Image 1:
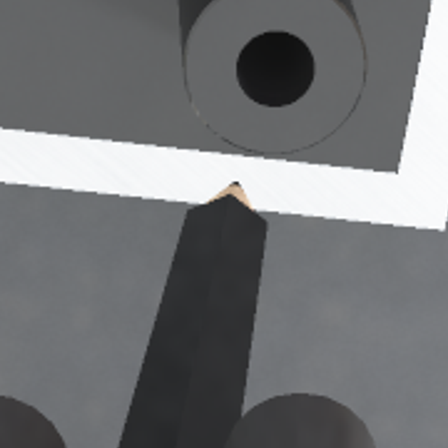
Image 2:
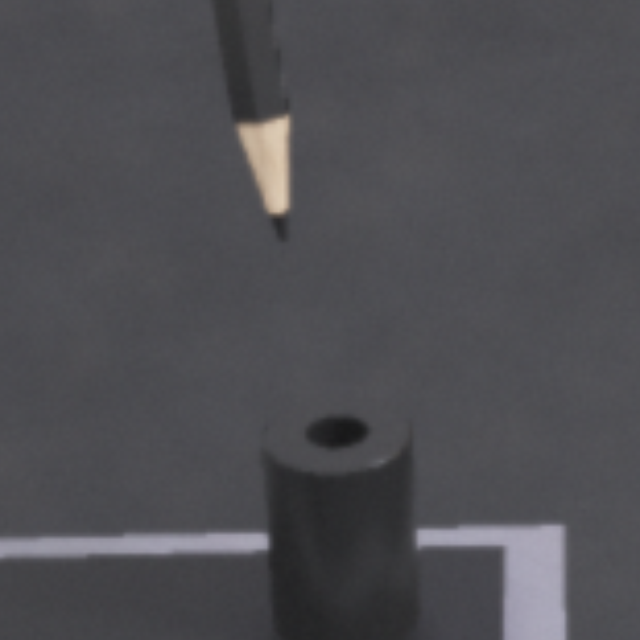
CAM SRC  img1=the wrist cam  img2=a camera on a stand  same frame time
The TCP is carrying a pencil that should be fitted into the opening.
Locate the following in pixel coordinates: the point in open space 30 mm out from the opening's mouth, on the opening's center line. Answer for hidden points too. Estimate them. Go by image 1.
[294, 173]

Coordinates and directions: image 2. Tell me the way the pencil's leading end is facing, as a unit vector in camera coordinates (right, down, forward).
[0.14, 0.97, 0.21]

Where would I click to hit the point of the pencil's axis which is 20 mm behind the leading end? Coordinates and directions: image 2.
[260, 107]

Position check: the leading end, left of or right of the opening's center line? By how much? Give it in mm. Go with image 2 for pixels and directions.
6.2 mm left

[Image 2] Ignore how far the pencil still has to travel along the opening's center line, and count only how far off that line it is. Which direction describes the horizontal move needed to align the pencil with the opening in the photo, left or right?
Right

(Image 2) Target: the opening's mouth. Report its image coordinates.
[337, 432]

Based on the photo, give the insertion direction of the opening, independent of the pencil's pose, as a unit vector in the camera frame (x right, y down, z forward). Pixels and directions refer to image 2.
[0.02, 0.94, 0.35]

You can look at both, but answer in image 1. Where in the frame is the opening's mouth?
[275, 69]

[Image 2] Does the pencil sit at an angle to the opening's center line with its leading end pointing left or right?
Right

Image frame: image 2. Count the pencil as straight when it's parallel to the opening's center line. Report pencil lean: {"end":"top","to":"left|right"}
{"end":"top","to":"left"}

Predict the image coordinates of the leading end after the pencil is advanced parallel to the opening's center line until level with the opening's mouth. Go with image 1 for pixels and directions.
[223, 72]

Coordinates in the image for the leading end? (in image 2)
[283, 241]

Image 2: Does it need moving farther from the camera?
Yes.

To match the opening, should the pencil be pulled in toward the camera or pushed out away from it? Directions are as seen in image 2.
Pushed out

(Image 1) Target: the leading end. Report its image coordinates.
[235, 185]

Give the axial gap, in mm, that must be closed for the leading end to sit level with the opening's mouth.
32.1 mm

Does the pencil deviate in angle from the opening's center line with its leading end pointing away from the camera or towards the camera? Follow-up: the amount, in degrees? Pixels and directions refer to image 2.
8.9° towards

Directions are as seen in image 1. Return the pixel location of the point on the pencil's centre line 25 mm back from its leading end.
[220, 258]

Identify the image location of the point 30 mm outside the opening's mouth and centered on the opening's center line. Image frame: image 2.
[327, 249]

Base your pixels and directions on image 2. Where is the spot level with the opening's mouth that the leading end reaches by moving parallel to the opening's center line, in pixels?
[294, 437]

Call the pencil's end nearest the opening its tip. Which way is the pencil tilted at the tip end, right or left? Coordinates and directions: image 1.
Right

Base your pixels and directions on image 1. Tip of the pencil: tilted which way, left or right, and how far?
4.5° to the right

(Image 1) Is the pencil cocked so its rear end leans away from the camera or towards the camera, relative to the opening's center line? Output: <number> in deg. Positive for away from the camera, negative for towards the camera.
-9.9

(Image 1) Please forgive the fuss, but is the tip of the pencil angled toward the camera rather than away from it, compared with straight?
No
